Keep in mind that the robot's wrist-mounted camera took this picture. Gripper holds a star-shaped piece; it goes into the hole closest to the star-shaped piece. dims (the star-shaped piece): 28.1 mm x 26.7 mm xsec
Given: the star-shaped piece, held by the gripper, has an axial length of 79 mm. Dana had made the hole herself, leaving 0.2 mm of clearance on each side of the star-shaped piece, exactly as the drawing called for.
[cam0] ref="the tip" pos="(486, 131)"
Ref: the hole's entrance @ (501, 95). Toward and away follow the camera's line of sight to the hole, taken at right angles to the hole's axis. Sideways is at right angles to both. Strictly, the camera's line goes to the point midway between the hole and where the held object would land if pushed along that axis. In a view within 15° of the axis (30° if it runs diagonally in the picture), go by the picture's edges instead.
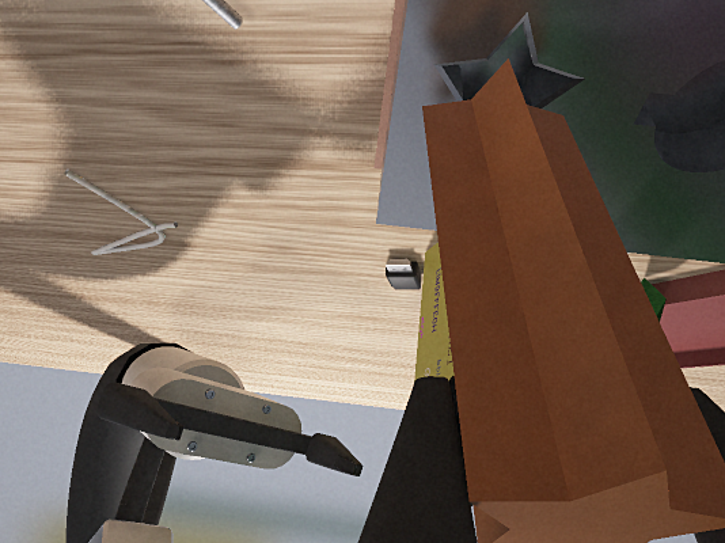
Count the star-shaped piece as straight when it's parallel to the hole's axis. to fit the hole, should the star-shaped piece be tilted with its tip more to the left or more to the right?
right
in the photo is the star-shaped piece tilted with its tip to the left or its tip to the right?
left
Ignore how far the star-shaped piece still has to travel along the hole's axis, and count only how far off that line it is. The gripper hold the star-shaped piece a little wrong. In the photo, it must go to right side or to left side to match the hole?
Right side
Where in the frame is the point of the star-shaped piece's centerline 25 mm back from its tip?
(506, 207)
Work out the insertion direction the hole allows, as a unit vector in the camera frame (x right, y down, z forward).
[0.13, -0.76, 0.64]
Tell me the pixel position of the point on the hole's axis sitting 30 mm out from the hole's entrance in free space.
(515, 172)
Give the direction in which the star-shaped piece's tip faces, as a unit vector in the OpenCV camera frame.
[0.06, -0.76, 0.64]
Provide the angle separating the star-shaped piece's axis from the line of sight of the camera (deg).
32.2
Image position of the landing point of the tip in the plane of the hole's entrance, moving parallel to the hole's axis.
(481, 95)
